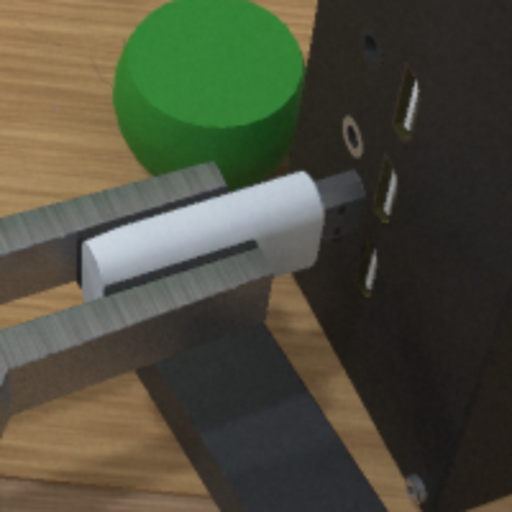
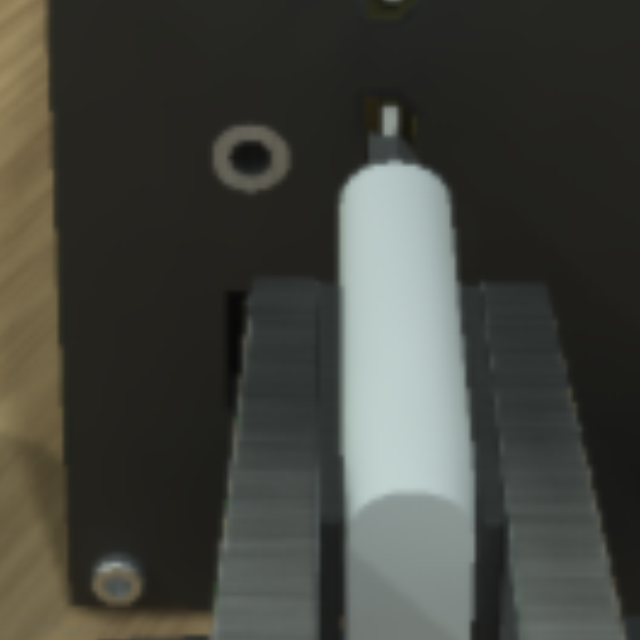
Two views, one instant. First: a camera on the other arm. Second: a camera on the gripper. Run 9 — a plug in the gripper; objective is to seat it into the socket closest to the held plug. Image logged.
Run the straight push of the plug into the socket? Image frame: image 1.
Yes. It's lined up and straight, so guide it straight in.
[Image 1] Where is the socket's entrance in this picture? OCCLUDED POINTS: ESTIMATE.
(386, 194)
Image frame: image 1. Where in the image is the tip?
(356, 203)
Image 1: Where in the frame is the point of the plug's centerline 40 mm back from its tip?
(142, 271)
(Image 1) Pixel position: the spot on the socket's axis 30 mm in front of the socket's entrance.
(228, 244)
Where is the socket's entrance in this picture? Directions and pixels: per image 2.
(389, 160)
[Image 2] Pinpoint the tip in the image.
(390, 196)
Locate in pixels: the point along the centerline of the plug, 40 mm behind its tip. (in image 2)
(405, 505)
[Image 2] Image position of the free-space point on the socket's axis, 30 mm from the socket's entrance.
(399, 366)
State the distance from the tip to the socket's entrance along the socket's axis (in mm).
6 mm
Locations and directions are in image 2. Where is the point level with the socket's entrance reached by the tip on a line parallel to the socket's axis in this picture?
(389, 160)
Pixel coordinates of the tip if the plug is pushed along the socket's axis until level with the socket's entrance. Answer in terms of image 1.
(386, 194)
